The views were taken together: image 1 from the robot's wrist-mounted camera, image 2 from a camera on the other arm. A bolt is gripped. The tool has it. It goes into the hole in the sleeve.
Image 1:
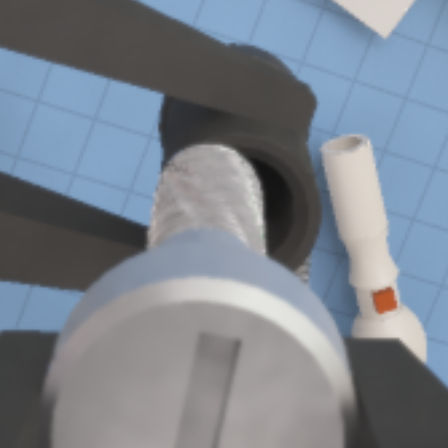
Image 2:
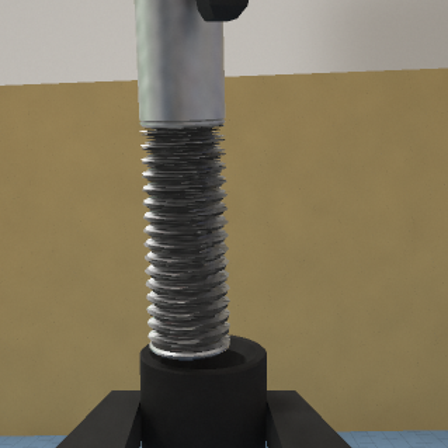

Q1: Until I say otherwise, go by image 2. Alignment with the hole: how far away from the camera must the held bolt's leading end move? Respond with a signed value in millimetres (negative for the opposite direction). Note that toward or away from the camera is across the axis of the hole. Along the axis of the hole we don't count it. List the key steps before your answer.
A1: Image 2: tip at [189, 346], hole at [203, 351]
Image 1: tip at [208, 193], hole at [238, 214]
Let g be the gap along the axis, d the offset away from image 2's camera, and s the offset to the right in image 2
s ≈ -2.7 mm
In image 2 it looks 0.8 mm out along the axis: 0.95 g + 0.32 d = 0.8
In image 1 it looks -4.4 mm across the axis (right is positive): 0.94 d - 0.35 s = -4.4
Solving: g = 2.8 mm, d = -5.7 mm
=> +5.7
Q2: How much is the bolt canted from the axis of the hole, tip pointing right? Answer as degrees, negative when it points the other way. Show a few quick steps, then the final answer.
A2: Tip at [189, 346]
50 mm back along its center line: [181, 80]
If it were straight, that would be at [187, 80]
The difference has a component of 6.5 px left
At about 5.57 px/mm, that's 6.5 / 5.57 = 1.2 mm
Its tail end leans asin(1.2 / 50) = 1° that way, so its tip points right
=> +1
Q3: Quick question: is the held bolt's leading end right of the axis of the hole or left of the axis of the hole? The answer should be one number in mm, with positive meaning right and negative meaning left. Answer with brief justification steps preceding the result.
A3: Tip at [189, 346], hole at [203, 351]
Gap along the axis ≈ 2.8 mm
Pushed straight in, it lands at [189, 360]
Its miss has a component of 13.6 px left
Scale that way ≈ 5.1 px/mm
Offset = 13.6 / 5.1 = 2.7 mm
=> -2.7
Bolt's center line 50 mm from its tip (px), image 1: [203, 309]
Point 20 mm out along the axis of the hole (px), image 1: [241, 259]
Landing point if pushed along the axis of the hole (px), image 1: [208, 187]
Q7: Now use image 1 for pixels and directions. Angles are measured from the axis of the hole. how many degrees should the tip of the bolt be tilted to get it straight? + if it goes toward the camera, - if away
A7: +2°
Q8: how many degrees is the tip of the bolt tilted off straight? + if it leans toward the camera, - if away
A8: -2°
